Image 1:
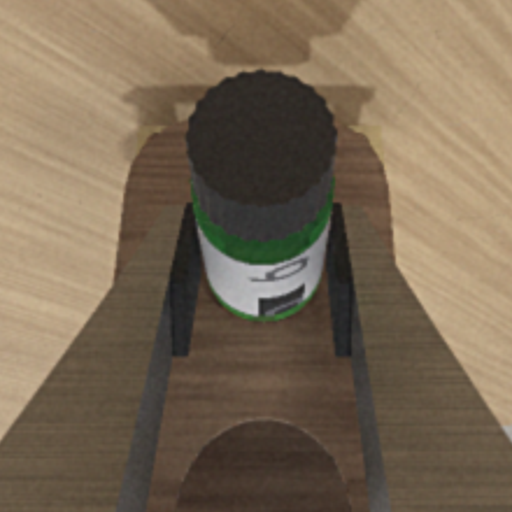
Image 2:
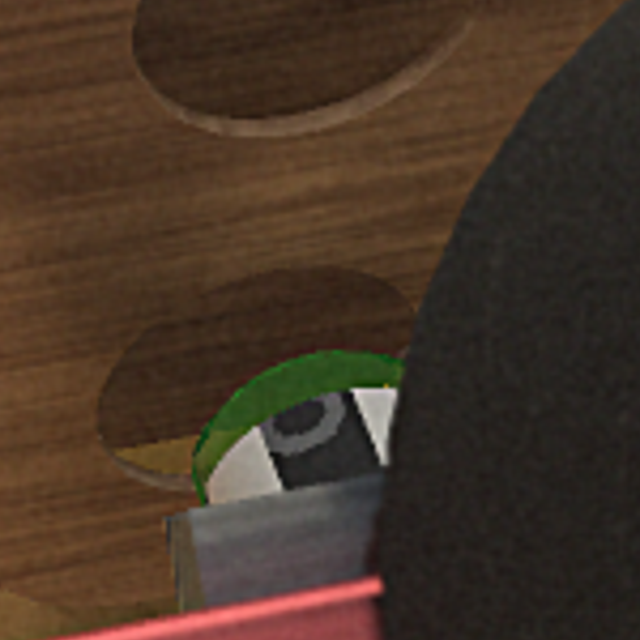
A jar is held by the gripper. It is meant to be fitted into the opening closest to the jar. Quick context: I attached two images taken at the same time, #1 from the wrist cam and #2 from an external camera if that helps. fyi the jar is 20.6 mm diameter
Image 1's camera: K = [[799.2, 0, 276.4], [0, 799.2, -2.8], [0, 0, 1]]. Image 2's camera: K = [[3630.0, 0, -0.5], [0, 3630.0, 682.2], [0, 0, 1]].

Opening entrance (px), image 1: (265, 246)
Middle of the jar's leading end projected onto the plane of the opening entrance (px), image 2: (268, 327)
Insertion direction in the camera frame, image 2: [-0.26, -0.79, 0.55]
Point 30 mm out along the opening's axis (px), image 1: (263, 180)
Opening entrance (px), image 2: (259, 383)
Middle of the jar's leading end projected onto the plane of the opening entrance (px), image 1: (265, 283)
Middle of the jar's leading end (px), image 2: (305, 420)
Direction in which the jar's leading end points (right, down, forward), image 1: [-0.01, 0.60, 0.80]
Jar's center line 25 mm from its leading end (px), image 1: (263, 211)
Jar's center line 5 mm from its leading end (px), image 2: (324, 466)
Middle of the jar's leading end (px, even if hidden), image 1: (264, 264)
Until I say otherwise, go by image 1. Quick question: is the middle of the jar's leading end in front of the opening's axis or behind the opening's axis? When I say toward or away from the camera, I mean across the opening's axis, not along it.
In front
